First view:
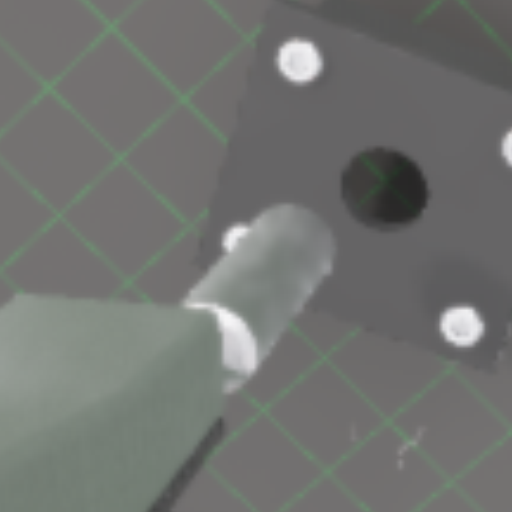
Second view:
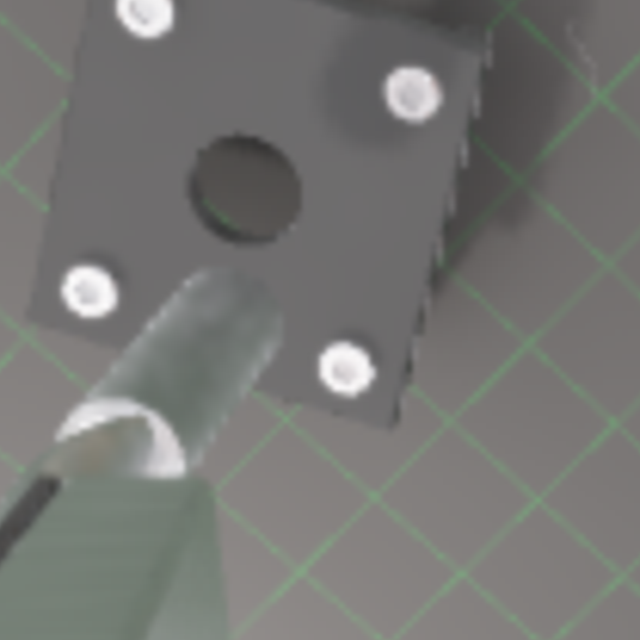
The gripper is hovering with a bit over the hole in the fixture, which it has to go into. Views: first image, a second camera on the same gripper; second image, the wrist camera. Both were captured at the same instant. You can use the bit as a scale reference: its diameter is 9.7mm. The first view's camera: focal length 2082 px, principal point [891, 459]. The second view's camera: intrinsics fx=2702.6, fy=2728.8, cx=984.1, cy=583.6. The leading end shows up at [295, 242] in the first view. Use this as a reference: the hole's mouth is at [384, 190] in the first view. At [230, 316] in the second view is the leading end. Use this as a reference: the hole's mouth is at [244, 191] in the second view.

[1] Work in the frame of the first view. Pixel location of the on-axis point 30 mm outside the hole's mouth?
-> [322, 272]
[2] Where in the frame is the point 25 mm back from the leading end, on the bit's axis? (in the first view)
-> [232, 319]
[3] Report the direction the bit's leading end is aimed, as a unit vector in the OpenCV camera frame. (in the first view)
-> [0.00, -0.42, 0.91]
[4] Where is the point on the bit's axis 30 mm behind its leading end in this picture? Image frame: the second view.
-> [133, 442]
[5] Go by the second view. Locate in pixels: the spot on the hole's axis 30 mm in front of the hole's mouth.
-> [154, 295]
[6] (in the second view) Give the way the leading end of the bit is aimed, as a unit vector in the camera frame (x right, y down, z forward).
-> [0.00, -0.42, 0.91]
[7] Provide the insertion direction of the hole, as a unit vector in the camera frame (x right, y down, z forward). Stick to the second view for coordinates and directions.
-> [0.00, -0.42, 0.91]
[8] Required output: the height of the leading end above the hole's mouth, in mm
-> 15.7 mm
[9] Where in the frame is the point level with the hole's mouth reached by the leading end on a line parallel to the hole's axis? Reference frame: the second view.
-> [273, 261]
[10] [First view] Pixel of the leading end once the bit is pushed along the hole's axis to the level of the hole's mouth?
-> [328, 201]
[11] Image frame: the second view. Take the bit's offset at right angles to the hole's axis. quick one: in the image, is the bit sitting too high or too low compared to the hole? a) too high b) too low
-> b
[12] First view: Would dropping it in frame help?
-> No
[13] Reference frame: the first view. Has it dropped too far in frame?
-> Yes
